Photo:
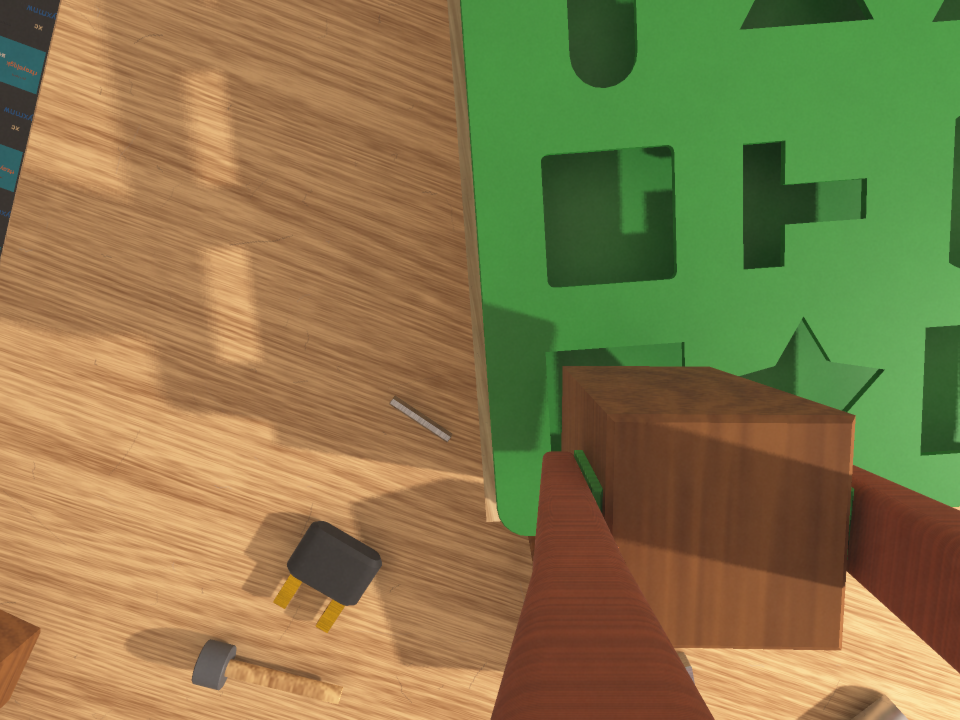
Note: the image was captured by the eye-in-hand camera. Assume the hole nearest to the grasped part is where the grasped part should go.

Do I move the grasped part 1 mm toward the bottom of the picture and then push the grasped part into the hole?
No. That move goes the wrong way. Swing the grasped part's tail end 3.8° toward the bottom of the picture, pivoting on its leading end. Roll it 4.2° anticlockwise, as seen from its tail end. Move the grasped part 1 mm toward the top of the picture. Then slide it straight in.
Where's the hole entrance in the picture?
(617, 414)
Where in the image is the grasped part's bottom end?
(633, 436)
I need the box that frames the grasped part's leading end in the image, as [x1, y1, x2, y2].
[564, 369, 703, 503]
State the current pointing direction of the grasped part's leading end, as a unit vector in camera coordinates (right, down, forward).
[0.03, -0.10, 0.99]
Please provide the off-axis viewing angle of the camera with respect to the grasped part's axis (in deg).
17.1°
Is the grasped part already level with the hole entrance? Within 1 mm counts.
No
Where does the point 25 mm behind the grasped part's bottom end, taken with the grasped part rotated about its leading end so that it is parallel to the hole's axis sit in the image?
(656, 464)
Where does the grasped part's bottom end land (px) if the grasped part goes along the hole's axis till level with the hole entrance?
(618, 418)
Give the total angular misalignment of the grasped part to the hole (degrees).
4.2°
